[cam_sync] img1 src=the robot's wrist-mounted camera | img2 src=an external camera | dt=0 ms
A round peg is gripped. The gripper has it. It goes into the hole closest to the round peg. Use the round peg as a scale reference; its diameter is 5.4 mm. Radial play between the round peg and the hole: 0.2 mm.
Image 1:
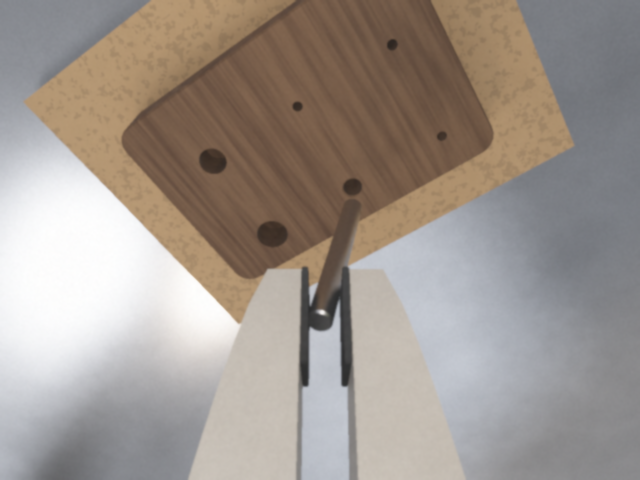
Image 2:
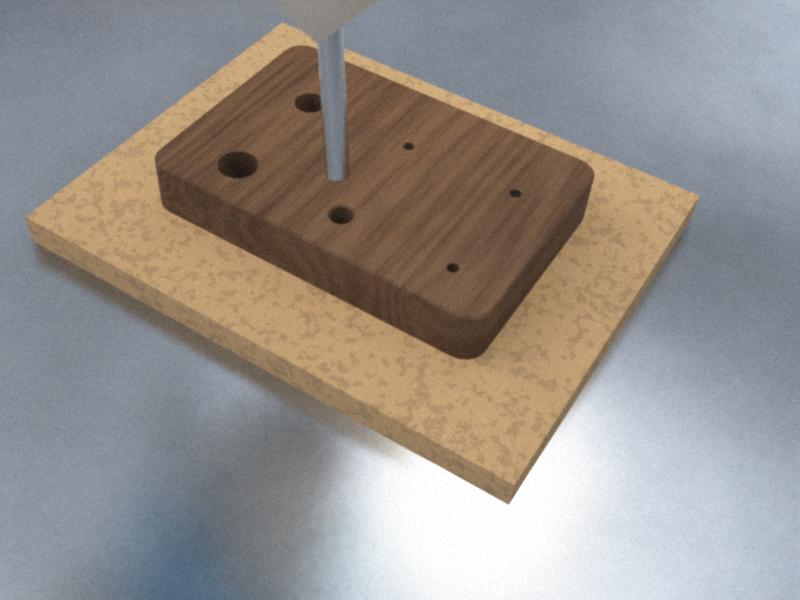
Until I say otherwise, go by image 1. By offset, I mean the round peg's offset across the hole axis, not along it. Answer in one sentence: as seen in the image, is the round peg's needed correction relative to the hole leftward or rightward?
Its needed correction is rightward.

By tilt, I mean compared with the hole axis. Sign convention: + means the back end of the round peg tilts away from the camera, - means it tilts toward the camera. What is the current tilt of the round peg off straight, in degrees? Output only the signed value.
-4

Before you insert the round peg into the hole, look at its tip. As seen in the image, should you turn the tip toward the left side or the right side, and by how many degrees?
The left side, 11 degrees
